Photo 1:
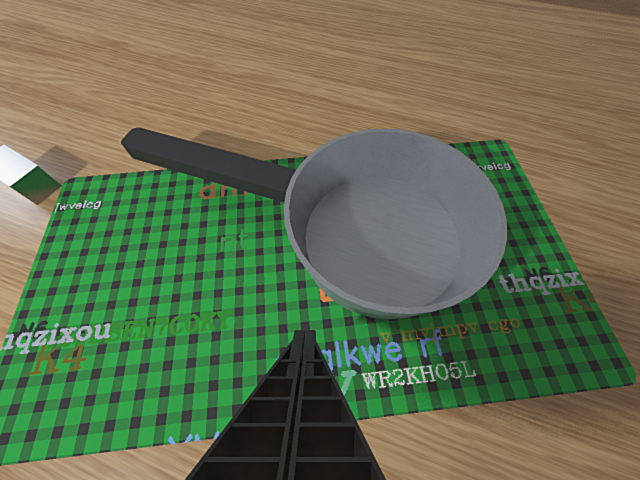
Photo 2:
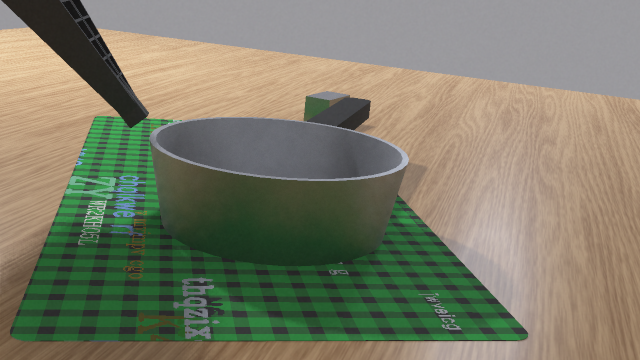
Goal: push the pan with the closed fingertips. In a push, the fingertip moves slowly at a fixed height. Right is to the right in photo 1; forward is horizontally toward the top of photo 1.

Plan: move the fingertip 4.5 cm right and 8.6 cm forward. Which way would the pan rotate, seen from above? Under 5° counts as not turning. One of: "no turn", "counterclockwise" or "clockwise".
no turn
